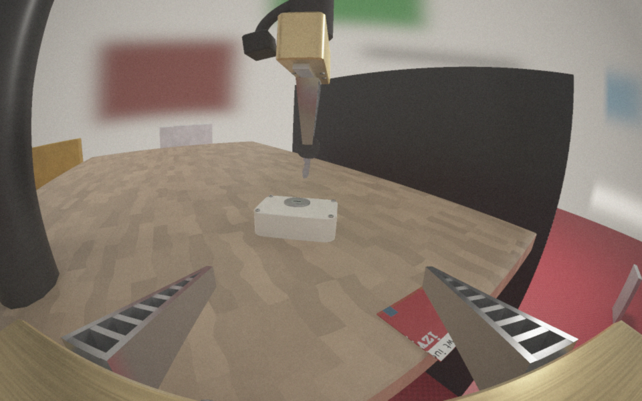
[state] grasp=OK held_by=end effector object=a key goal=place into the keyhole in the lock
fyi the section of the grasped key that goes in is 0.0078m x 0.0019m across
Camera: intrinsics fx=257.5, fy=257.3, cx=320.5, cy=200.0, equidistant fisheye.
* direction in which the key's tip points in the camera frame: [-0.13, 0.96, 0.25]
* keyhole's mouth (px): (297, 201)
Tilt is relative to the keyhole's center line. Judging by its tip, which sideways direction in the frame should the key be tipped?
Right
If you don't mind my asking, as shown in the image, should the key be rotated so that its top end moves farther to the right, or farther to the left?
Its top end should move 5° farther to the left.
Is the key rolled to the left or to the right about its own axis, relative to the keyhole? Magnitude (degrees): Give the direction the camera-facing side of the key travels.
Hard to tell from this view: probably between 40° left and 26° right. A closer look or another angle would help.
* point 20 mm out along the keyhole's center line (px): (297, 183)
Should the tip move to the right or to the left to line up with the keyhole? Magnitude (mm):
left, 8 mm
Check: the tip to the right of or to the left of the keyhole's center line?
right
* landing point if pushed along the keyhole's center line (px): (304, 198)
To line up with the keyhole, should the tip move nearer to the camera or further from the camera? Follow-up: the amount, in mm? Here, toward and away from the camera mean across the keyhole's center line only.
Can't tell exactly from this view: probably between 18 mm nearer and 3 mm nearer. A closer look or another angle would help.
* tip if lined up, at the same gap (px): (297, 180)
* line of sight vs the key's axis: 80°
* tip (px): (304, 178)
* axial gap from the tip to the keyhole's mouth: 24 mm
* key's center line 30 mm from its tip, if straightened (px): (305, 151)
